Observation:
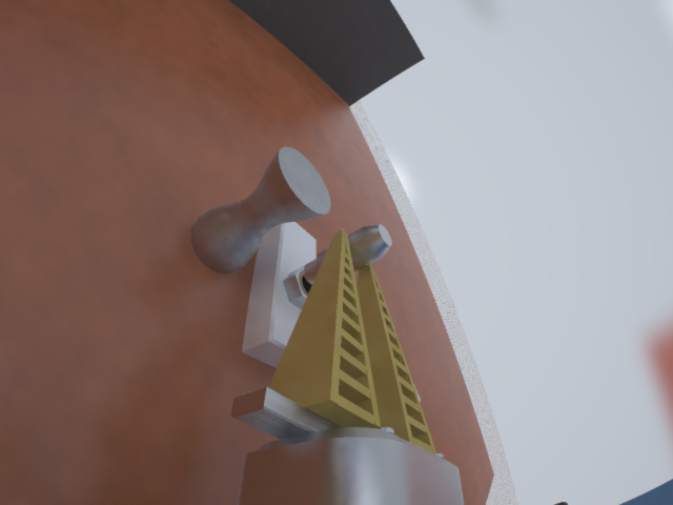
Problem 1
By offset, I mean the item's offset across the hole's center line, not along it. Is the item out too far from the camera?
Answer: No
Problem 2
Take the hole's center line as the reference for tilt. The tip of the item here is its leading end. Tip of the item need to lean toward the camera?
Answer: Yes
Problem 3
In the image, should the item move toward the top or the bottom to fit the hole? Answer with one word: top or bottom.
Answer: bottom
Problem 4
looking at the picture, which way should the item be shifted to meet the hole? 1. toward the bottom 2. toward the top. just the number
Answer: 1
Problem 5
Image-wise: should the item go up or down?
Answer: Down
